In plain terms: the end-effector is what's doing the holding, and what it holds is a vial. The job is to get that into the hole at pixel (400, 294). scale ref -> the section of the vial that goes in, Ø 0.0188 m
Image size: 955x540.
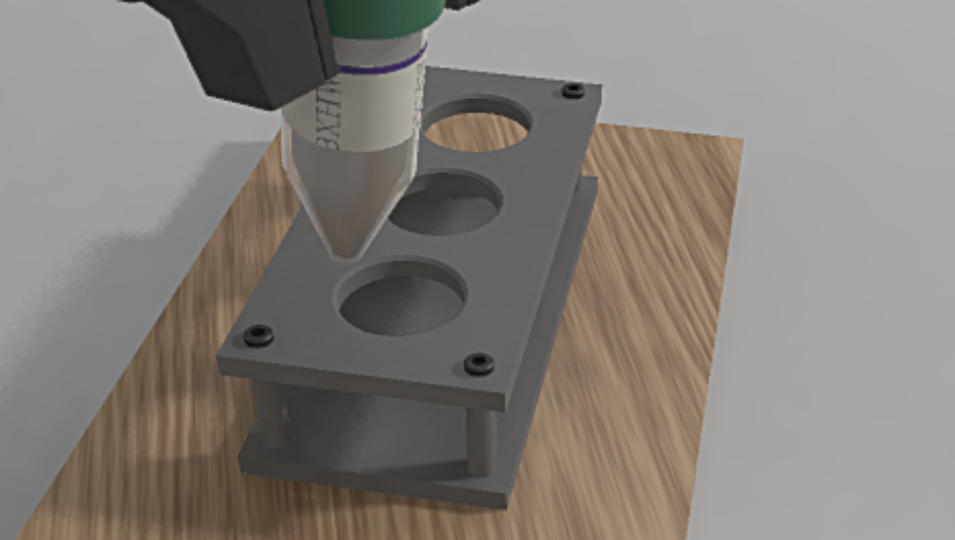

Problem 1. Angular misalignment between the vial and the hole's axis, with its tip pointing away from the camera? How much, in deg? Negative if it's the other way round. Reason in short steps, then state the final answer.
Tip at [345, 253]
30 mm back along its center line: [352, 80]
If it were straight, that would be at [324, 68]
The difference has a component of 10.5 px nearer to the camera
At about 3.57 px/mm, that's 10.5 / 3.57 = 2.9 mm
Its top leans asin(2.9 / 30) = 6° that way, so its tip points further from the camera
=> +6
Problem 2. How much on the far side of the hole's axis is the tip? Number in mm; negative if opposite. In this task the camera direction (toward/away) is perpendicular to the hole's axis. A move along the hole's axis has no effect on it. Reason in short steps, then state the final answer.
Tip at [345, 253], hole at [400, 294]
Gap along the axis ≈ 22.3 mm
Pushed straight in, it lands at [358, 367]
Its miss has a component of 70.1 px nearer to the camera
Scale that way ≈ 3.66 px/mm
Offset = 70.1 / 3.66 = 19.2 mm
=> -19.2
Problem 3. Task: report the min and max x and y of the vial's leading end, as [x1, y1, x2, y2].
[329, 243, 361, 264]
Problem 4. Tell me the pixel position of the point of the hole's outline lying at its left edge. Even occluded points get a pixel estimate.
[336, 299]
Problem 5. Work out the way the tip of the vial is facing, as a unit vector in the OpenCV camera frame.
[-0.16, 0.64, 0.75]
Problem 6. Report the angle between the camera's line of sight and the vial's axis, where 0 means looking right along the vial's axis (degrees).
50
